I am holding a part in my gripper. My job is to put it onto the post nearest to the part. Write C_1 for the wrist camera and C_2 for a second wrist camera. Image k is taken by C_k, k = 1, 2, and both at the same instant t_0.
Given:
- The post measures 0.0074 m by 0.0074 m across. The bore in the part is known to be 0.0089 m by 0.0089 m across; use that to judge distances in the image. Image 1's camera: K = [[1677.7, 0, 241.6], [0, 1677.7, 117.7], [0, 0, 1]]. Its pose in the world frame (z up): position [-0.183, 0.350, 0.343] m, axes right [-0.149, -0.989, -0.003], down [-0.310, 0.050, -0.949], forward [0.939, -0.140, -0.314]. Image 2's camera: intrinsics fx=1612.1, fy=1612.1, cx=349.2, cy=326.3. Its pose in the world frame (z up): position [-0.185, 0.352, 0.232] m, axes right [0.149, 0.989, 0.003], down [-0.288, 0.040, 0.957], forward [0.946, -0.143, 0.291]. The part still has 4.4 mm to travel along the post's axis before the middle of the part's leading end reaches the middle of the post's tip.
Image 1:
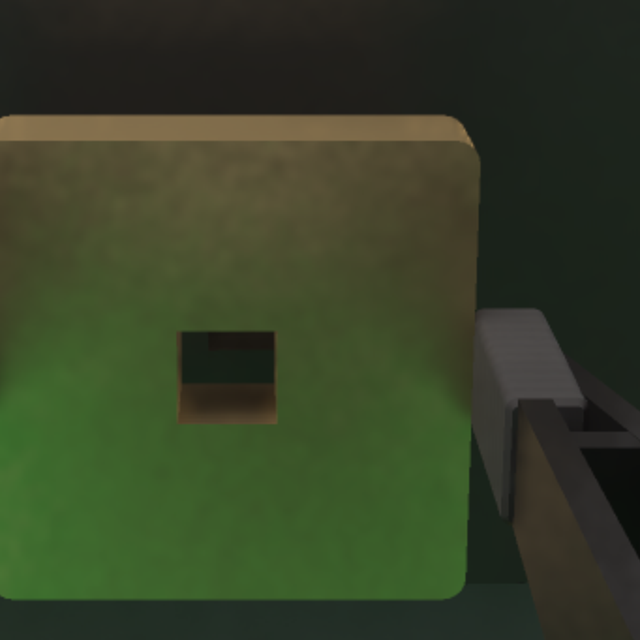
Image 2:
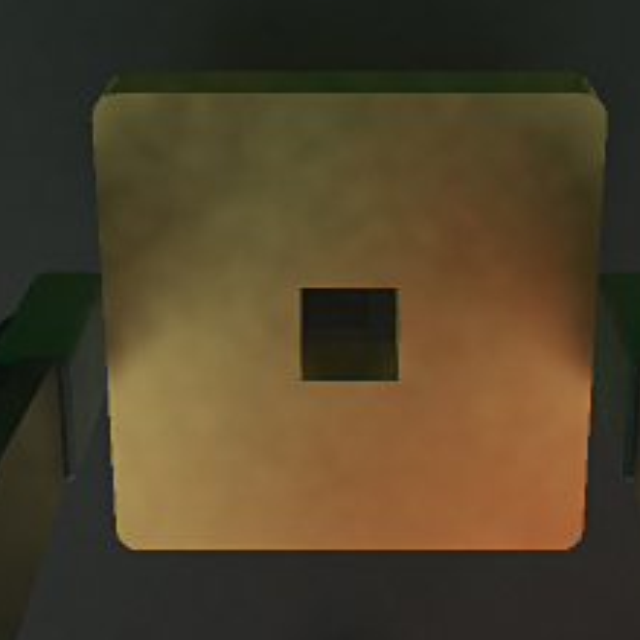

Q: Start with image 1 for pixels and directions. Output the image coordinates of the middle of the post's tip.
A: [246, 315]
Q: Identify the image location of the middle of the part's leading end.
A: [227, 339]
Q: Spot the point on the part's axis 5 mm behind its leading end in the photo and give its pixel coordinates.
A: [227, 359]
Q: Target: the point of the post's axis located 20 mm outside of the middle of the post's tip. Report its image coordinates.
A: [252, 414]
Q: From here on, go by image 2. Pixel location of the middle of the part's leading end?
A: [349, 298]
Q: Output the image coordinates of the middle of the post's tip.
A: [332, 291]
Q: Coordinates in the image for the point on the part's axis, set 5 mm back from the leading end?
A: [349, 317]
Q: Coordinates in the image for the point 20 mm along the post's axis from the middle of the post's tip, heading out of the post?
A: [324, 354]
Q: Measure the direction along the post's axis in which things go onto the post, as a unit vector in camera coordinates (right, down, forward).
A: [0.02, -0.29, 0.96]
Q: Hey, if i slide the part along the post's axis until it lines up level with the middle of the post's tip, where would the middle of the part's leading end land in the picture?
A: [350, 286]
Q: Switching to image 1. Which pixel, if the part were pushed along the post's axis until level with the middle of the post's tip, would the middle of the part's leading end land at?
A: [227, 319]
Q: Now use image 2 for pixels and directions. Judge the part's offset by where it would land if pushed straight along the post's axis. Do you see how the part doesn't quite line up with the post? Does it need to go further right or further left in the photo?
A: It needs to go further left.
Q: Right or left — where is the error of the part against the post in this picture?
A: Right
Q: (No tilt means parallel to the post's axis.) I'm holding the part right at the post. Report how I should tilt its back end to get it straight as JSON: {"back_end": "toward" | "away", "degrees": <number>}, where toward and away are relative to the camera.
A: {"back_end": "toward", "degrees": 4.1}
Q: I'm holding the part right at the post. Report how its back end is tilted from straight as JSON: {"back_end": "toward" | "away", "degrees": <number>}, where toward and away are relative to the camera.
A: {"back_end": "away", "degrees": 4.1}
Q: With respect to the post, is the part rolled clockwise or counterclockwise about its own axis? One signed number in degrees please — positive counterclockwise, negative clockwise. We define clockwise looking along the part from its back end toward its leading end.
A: -0.2
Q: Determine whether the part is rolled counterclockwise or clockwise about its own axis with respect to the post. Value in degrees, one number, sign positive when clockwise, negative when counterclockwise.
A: 0.2
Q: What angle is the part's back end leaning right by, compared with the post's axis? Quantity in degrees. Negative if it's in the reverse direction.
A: 1.8
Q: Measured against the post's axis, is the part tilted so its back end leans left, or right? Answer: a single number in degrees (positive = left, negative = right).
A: -1.8
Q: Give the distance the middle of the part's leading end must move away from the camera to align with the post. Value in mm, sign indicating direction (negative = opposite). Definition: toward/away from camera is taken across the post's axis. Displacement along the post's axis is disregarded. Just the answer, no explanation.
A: 0.6
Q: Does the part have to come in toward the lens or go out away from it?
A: out
